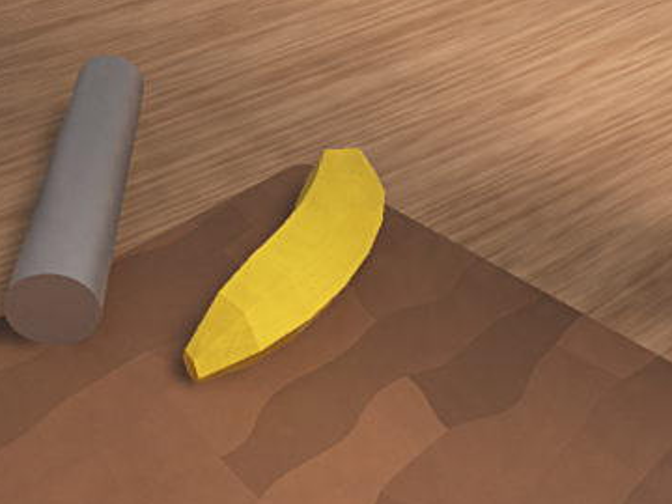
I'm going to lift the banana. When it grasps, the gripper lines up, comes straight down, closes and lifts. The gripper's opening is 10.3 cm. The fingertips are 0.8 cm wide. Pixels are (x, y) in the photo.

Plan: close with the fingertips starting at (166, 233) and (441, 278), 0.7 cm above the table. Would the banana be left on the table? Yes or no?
No
